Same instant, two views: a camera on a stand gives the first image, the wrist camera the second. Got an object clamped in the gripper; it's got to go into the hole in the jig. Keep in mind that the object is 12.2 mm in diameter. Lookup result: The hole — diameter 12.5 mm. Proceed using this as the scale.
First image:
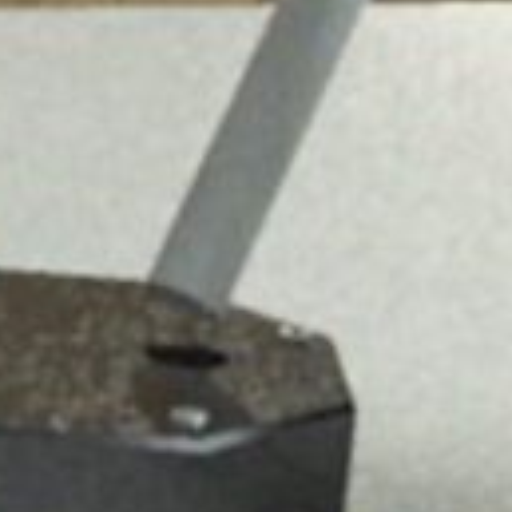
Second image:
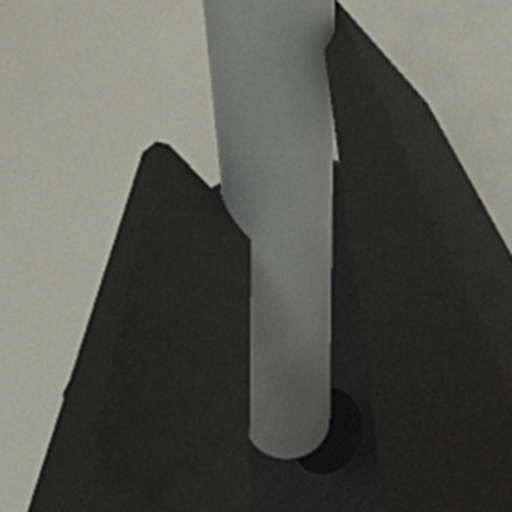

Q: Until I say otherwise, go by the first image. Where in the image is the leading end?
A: (181, 302)
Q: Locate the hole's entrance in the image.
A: (186, 355)
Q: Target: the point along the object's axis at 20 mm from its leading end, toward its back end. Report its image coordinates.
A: (240, 177)
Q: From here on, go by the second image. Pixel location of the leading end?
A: (286, 417)
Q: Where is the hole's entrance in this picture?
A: (325, 430)
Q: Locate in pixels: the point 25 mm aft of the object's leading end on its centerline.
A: (282, 326)
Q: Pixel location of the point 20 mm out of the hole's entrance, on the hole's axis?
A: (247, 399)
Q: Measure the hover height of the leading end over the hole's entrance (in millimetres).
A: 7.8
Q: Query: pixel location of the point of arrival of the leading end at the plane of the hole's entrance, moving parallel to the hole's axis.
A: (315, 429)
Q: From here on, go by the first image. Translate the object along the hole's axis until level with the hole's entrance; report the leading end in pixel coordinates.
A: (175, 356)
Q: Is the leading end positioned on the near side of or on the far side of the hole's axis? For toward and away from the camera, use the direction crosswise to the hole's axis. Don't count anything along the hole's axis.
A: near side
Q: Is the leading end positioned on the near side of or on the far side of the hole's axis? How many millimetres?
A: 0.6 mm to the near side
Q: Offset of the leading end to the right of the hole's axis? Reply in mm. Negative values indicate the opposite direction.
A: -1.6
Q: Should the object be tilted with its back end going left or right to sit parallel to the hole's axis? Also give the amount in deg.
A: 18.0° left
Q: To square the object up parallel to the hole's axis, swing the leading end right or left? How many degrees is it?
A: 18.0° right
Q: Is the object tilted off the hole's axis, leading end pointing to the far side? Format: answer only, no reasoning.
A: no
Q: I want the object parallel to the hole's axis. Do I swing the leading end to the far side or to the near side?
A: far side
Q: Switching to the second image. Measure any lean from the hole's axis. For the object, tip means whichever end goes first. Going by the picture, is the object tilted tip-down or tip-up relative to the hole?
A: tip-down
